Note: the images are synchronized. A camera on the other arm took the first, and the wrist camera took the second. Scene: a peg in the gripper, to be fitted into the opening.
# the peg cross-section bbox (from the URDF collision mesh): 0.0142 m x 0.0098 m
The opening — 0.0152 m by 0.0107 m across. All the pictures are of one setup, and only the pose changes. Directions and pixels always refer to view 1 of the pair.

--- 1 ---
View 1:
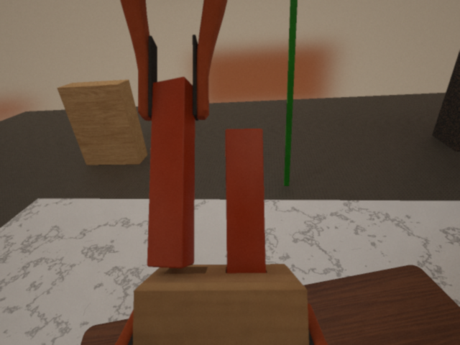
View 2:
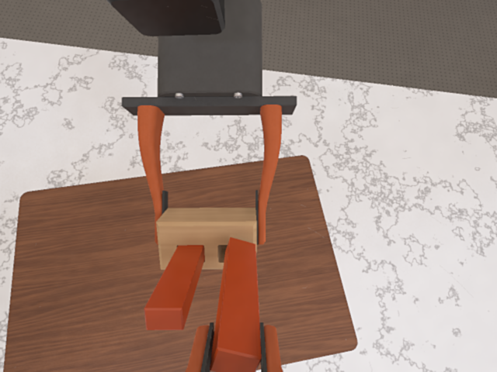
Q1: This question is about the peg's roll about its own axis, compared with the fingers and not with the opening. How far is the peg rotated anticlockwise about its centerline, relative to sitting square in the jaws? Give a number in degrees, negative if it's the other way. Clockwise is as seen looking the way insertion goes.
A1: -17.6
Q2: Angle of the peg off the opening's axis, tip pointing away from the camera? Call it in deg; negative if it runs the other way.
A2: -4.2
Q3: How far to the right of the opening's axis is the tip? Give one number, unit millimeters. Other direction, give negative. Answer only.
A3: -6
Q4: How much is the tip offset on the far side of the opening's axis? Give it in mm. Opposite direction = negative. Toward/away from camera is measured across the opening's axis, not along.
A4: -4
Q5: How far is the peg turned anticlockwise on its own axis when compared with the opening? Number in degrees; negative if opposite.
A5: -17.6
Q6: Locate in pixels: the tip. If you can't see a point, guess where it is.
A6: [171, 265]
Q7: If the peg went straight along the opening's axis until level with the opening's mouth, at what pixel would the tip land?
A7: [171, 273]

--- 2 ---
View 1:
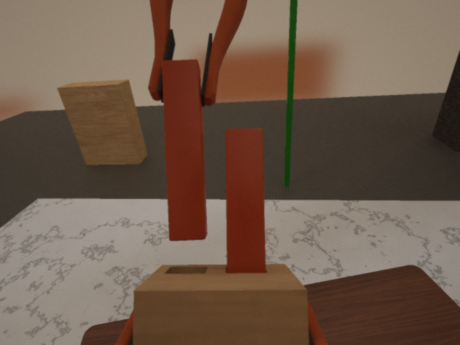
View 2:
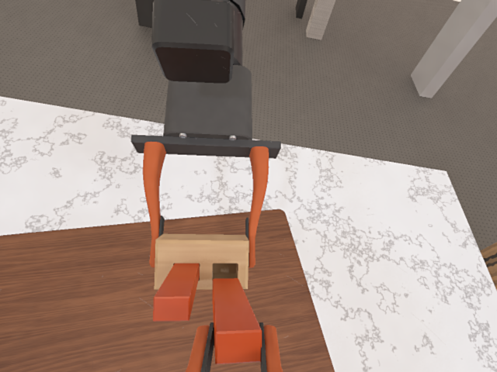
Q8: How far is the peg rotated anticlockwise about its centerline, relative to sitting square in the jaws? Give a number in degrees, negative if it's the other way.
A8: -0.9
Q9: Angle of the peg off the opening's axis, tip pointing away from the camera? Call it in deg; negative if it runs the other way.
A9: 3.5
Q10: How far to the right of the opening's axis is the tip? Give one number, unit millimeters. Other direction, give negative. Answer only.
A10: 1
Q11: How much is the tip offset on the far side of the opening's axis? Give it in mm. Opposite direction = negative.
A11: 5
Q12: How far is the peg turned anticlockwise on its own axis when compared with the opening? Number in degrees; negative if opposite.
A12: 0.6
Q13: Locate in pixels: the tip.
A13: [189, 238]
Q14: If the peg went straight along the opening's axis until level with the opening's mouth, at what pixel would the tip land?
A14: [189, 266]

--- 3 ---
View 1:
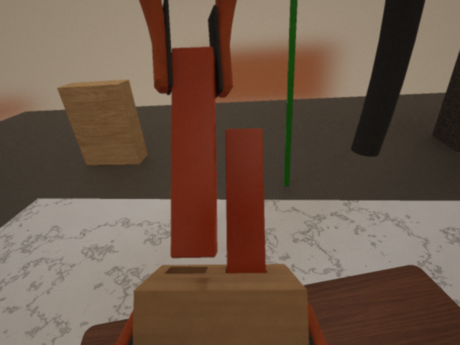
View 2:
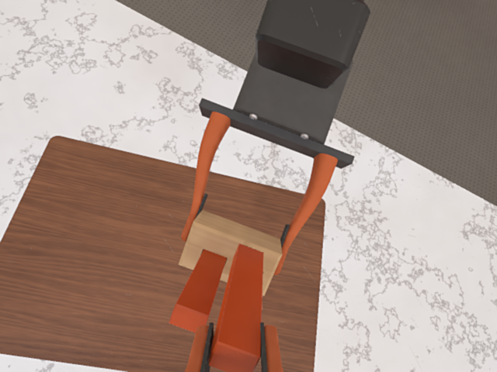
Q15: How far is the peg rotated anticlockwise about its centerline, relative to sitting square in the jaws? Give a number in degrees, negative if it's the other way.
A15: -21.0
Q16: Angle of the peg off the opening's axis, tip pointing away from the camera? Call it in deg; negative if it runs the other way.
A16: -2.5
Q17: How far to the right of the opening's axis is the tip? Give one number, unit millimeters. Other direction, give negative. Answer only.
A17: 3
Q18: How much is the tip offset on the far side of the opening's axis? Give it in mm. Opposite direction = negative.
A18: -16
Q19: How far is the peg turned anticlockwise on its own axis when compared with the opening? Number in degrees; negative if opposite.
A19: -0.4
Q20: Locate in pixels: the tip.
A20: [195, 255]
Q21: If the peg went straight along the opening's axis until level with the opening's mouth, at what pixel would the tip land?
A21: [195, 281]

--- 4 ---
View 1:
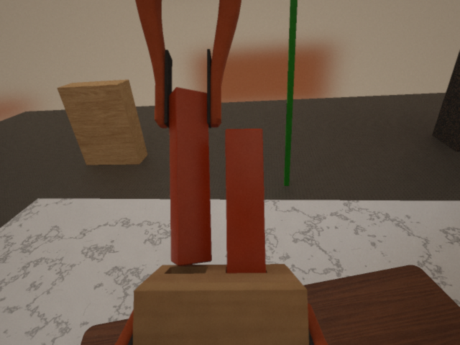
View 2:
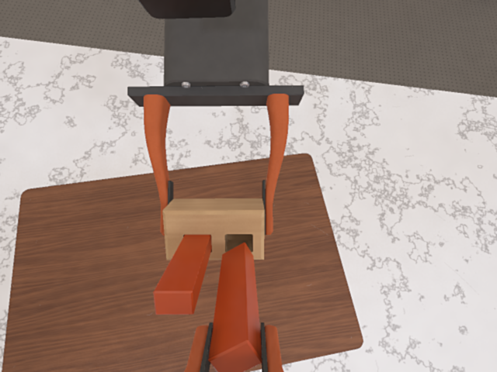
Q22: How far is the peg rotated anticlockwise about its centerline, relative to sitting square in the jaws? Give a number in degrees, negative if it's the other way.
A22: 29.6
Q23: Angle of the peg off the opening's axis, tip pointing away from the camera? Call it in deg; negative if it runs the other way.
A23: -1.2
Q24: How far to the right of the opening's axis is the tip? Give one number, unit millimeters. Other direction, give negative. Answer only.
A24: 2
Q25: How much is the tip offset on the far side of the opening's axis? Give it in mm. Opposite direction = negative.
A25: 6
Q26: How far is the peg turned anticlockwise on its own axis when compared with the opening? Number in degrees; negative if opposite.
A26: 29.6
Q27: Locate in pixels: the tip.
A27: [191, 262]
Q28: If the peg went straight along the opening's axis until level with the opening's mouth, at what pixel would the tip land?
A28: [191, 266]
